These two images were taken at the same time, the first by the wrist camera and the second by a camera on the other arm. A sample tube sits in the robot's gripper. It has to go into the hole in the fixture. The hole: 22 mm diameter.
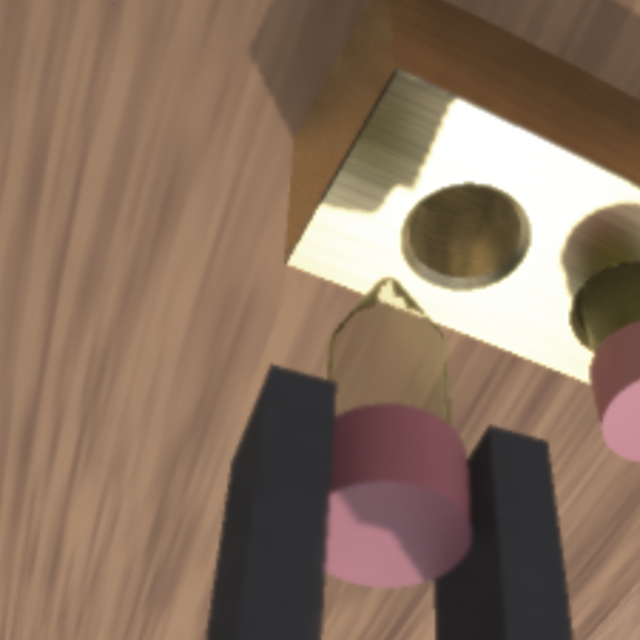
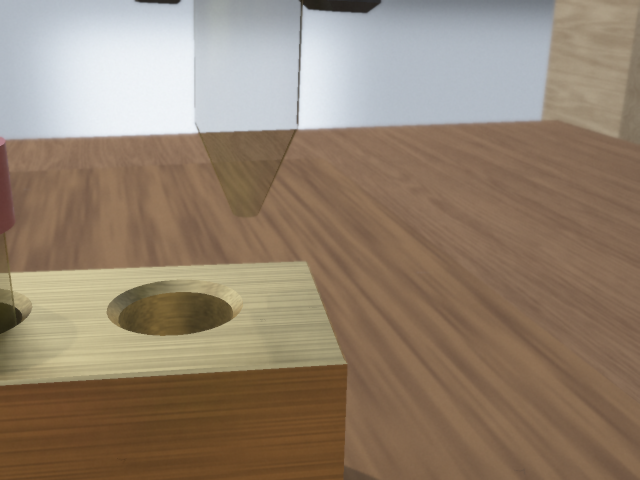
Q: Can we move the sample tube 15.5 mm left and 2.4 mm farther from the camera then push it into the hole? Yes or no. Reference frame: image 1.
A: No. That move goes the wrong way. Swing the sample tube's rear end 2 degrees right, pivoting on its tip. Move the sample tube 15.5 mm right and 2.4 mm farther from the camera. Then guide it straight in.
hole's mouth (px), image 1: (466, 238)
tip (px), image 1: (388, 287)
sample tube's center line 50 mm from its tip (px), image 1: (386, 497)
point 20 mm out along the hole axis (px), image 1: (476, 301)
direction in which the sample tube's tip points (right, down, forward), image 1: [0.04, -0.70, 0.72]
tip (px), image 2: (245, 213)
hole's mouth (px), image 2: (176, 305)
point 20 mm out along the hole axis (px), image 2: (171, 206)
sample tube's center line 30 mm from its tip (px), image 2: (247, 59)
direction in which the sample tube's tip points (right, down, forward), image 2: [-0.05, 0.95, 0.30]
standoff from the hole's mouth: 16.1 mm
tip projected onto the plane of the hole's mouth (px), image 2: (246, 288)
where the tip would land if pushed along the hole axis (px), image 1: (385, 237)
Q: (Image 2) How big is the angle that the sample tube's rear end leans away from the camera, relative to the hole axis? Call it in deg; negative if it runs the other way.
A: 1
